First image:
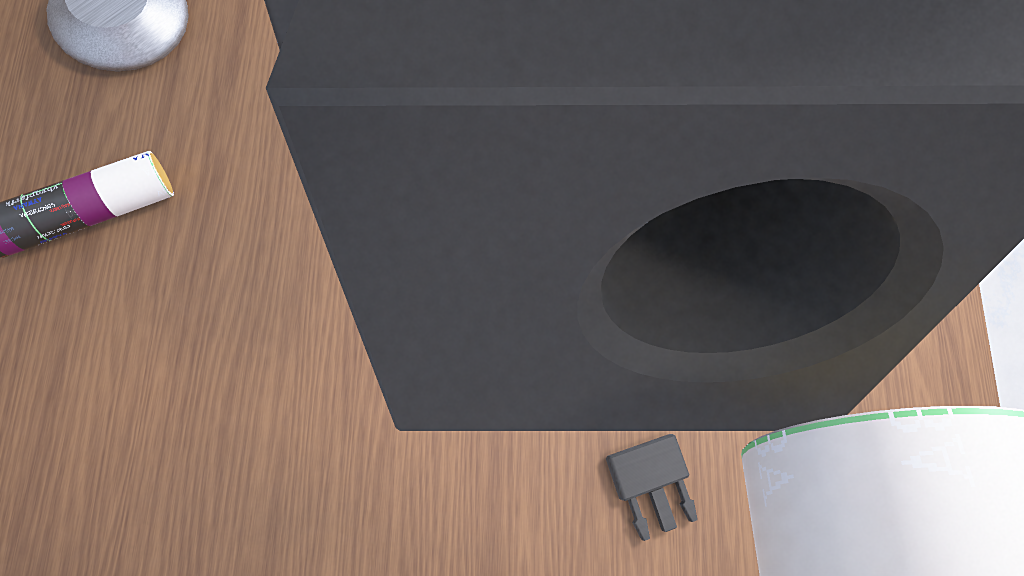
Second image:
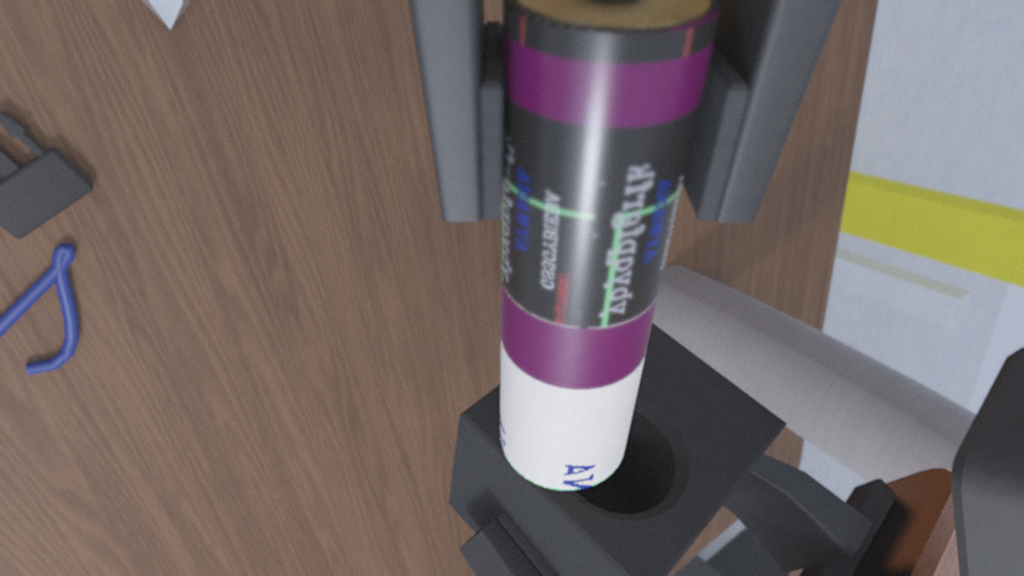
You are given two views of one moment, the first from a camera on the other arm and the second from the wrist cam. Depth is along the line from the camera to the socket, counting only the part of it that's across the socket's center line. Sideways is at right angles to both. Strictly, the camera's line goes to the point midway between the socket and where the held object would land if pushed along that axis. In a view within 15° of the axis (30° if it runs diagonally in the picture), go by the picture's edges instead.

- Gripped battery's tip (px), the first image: (882, 440)
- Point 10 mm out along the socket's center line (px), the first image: (780, 424)
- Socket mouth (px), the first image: (748, 302)
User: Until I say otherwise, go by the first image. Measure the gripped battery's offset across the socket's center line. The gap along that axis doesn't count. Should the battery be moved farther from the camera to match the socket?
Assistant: No
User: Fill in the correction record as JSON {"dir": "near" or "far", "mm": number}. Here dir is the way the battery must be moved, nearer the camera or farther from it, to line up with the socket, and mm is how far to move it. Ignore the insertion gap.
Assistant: {"dir": "near", "mm": 11}
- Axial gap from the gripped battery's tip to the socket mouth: 8 mm
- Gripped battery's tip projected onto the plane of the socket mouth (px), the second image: (553, 460)
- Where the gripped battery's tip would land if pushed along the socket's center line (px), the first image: (848, 348)
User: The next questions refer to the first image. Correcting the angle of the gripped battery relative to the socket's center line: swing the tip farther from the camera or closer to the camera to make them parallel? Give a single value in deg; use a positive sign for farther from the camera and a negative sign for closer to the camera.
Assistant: 8
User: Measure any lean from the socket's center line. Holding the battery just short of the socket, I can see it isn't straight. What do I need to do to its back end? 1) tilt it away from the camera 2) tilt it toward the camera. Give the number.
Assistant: 2
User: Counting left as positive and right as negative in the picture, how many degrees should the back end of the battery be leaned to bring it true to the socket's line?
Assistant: -5°
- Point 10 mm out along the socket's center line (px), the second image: (634, 422)
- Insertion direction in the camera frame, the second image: [-0.13, 0.68, 0.72]
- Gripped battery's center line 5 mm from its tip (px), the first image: (899, 508)
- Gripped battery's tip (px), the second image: (562, 436)
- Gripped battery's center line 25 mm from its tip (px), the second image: (574, 329)
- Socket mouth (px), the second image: (619, 450)
